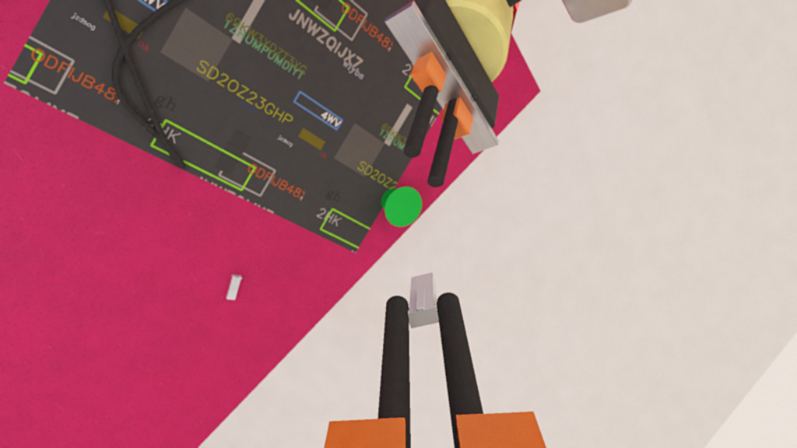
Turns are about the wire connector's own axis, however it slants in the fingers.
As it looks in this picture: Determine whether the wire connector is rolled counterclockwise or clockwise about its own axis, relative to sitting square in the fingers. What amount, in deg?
12° counterclockwise

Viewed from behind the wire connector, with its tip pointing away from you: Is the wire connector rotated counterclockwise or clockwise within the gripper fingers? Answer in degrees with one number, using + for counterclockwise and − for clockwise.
12

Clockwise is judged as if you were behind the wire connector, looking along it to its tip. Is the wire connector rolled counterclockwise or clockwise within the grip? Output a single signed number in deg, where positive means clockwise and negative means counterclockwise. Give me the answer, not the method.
-12
